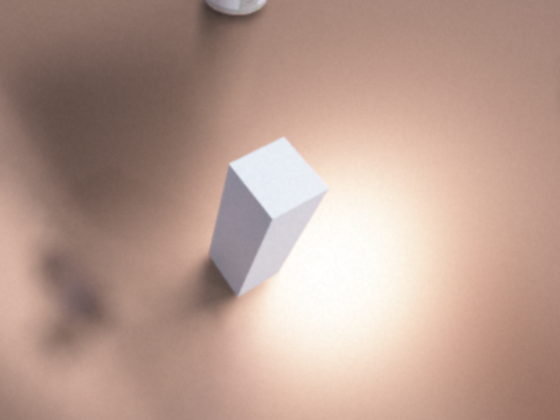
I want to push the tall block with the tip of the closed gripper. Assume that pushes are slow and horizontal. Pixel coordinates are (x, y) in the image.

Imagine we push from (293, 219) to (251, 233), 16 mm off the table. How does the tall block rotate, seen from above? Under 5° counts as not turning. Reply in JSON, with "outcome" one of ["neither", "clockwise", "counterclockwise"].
{"outcome": "counterclockwise"}
